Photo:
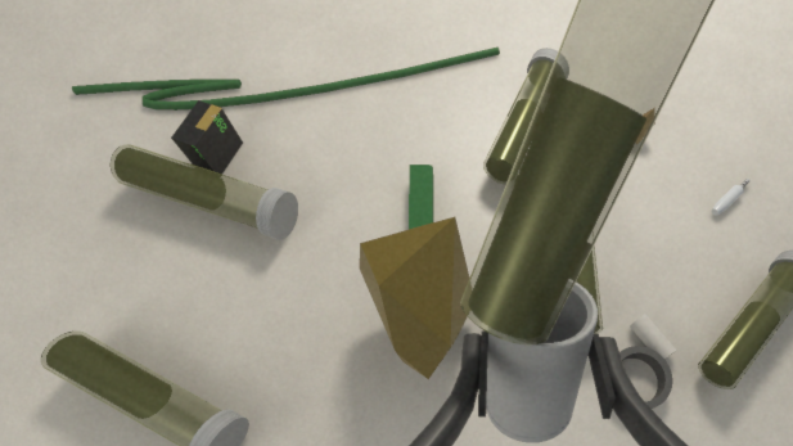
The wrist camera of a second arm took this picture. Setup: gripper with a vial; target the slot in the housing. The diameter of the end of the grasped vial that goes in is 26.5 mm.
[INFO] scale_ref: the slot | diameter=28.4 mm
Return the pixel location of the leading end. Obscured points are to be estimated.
(503, 320)

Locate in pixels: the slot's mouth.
(543, 306)

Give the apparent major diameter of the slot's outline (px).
90 px

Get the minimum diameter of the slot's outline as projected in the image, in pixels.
62 px

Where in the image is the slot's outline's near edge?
(541, 339)

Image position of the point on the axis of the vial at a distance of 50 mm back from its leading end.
(582, 143)

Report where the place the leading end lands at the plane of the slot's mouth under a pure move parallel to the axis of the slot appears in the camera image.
(502, 338)

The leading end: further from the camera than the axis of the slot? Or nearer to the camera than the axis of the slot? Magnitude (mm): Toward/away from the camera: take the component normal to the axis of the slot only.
Nearer, 15.5 mm

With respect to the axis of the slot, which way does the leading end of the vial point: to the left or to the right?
Left

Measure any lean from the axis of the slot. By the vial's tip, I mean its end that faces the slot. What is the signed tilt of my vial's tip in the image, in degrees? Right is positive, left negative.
-18°

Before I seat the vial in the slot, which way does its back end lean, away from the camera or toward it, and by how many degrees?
Away from the camera, by 23 degrees.

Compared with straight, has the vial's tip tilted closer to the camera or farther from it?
Closer to the camera.

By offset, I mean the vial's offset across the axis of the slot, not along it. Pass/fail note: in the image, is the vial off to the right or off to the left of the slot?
Off to the left

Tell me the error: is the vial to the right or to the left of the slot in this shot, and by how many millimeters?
To the left, 11.2 millimeters

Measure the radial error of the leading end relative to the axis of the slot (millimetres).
19.1 mm
